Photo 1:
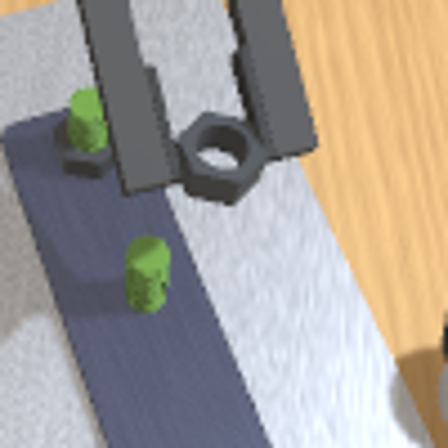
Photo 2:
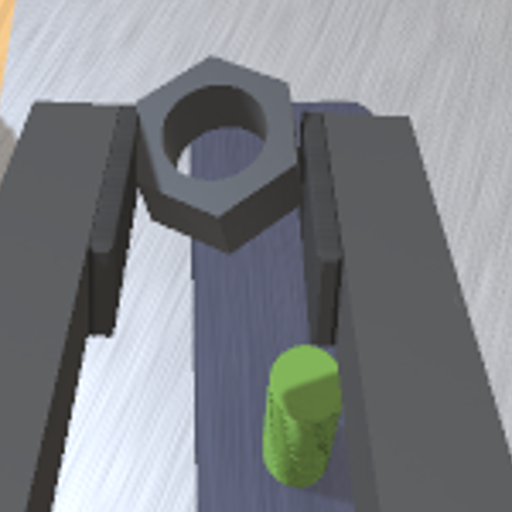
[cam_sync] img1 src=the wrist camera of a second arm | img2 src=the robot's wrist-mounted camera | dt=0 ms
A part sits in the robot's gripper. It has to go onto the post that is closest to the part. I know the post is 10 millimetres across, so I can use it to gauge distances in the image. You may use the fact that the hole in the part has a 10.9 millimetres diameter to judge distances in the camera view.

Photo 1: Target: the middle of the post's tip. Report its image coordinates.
(148, 253)
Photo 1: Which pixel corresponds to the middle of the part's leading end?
(214, 171)
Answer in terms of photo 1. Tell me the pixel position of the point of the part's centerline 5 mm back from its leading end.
(219, 156)
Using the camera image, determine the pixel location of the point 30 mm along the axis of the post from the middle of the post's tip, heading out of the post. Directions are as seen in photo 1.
(151, 189)
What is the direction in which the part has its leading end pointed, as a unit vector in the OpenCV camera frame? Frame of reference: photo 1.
[-0.13, 0.73, 0.67]
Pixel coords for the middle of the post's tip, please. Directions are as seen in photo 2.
(307, 381)
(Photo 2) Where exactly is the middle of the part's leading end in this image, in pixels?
(225, 172)
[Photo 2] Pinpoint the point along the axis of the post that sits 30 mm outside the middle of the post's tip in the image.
(328, 263)
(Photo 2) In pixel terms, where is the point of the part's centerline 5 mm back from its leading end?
(219, 148)
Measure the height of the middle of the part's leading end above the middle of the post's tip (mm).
39.8
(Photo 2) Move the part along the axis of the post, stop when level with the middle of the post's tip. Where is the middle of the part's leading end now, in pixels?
(218, 343)
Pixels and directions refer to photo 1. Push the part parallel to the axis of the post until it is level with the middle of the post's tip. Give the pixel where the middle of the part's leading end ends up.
(203, 258)
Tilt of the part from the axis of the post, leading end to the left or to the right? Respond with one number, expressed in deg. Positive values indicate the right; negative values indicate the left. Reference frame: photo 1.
-7
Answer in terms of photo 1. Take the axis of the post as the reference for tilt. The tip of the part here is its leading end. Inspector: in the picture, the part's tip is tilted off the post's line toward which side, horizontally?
Left
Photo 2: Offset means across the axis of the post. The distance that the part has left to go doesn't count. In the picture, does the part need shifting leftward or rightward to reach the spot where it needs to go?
It needs shifting rightward.
